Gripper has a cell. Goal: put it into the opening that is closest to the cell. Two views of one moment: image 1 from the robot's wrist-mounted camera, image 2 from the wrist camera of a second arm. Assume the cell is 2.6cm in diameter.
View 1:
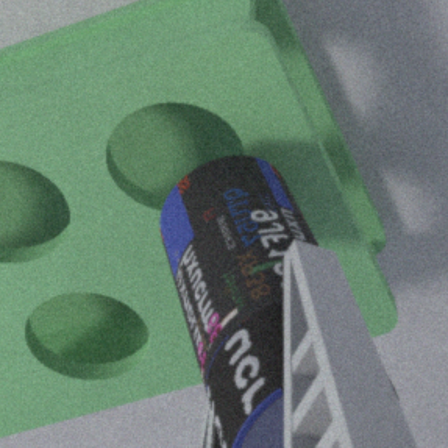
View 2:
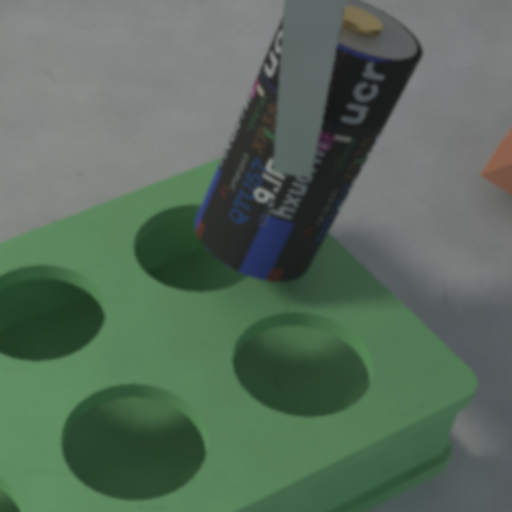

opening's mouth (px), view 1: [175, 159]
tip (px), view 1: [225, 211]
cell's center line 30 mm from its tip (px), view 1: [273, 331]
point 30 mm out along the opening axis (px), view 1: [156, 285]
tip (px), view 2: [252, 243]
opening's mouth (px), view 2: [197, 246]
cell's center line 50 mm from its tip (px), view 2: [357, 24]
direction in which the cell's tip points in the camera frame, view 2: [-0.28, 0.70, 0.66]
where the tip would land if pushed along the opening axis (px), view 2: [249, 265]
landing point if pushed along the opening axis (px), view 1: [226, 187]
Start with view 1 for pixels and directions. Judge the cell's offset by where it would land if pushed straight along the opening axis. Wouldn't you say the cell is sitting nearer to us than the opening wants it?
No
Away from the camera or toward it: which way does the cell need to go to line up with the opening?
toward
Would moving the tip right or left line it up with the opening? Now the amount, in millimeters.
left, 10.8 mm
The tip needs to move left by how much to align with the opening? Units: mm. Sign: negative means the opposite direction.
10.8
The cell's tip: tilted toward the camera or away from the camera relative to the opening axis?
away
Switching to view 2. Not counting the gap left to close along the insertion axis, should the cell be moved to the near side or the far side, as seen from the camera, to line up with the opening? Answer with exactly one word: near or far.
far
